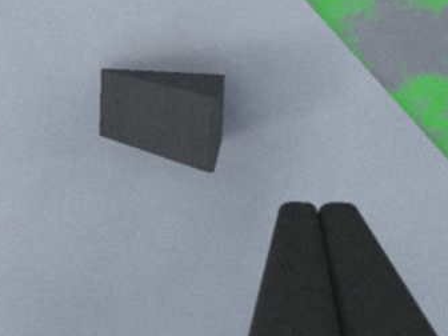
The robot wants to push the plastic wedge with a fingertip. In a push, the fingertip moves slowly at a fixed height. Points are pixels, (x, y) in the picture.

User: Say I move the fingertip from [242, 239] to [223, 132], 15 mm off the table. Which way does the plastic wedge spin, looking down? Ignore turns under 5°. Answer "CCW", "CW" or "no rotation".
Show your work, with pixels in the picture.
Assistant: In the picture, it goes mostly up.
The center of mass is at [175, 113].
The push's line passes right of the center of mass.
Pushing up, right of the center of mass, turns it counterclockwise.
Answer: CCW
